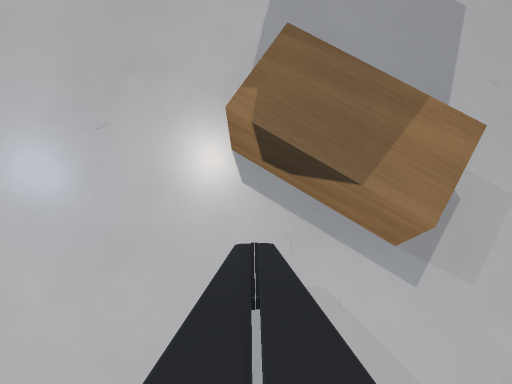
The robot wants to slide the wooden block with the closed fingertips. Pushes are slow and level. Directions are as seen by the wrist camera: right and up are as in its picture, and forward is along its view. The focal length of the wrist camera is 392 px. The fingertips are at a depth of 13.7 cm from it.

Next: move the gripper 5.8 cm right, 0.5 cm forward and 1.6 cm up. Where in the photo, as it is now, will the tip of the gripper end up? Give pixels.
(414, 202)

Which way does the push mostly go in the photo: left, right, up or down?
right

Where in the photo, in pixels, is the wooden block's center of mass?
(343, 138)

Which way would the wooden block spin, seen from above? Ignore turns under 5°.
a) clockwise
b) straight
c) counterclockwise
c

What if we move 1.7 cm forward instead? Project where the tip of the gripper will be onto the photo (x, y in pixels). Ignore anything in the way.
(254, 241)

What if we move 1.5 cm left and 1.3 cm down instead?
(210, 284)

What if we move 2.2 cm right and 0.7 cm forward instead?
(314, 245)

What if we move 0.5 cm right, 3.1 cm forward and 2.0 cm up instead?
(267, 191)

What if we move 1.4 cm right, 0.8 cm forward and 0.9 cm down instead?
(291, 270)

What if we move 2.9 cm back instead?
(253, 262)
